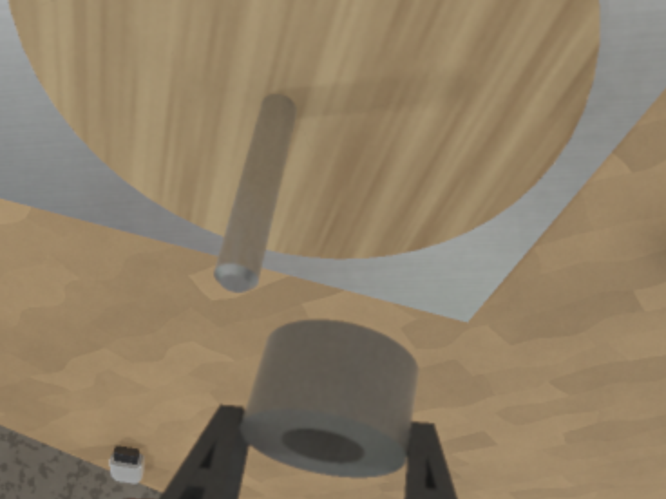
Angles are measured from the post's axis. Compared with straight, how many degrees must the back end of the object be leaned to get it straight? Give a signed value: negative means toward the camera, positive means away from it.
-3°

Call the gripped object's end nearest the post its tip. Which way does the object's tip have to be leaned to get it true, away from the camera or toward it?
Away

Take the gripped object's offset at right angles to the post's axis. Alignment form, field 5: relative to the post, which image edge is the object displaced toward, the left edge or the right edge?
Right edge

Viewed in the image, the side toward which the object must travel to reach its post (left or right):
Left

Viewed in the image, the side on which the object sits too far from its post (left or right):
Right

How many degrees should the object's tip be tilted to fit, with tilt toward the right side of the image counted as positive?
-5°

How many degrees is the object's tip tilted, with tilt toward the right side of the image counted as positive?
5°

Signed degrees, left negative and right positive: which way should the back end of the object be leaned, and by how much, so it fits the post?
+5°
